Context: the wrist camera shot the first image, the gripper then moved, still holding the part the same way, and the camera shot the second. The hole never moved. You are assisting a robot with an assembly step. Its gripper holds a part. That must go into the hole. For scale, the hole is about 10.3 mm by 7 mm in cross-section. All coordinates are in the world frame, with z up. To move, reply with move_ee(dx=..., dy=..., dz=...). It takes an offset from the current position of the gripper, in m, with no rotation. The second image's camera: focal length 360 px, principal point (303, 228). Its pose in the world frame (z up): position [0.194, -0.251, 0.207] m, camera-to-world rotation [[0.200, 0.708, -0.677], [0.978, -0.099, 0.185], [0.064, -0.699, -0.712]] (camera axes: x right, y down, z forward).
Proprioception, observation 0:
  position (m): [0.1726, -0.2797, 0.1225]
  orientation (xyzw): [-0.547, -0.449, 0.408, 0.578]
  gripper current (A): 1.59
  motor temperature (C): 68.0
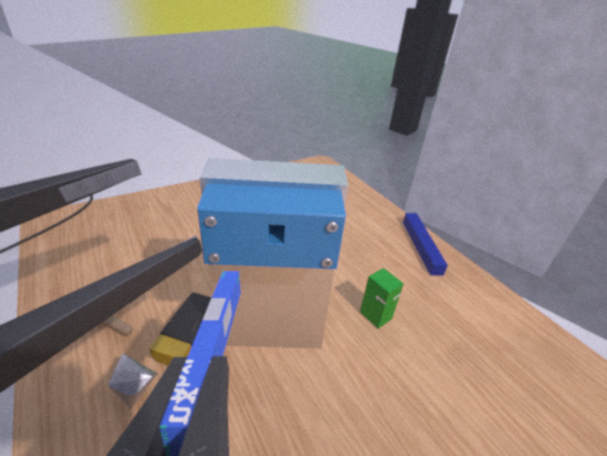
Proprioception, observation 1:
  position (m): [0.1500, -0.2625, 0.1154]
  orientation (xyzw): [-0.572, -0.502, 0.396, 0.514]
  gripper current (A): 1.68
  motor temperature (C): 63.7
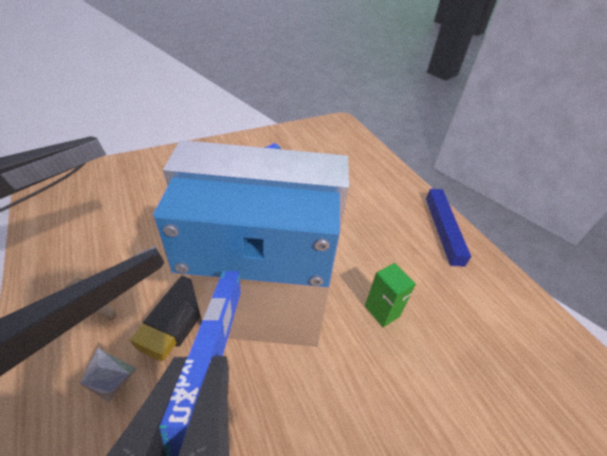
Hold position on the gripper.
move_ee(dx=0.0000, dy=0.0000, dz=0.0000)

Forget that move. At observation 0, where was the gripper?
[0.1726, -0.2797, 0.1225]

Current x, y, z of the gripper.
[0.1500, -0.2625, 0.1154]
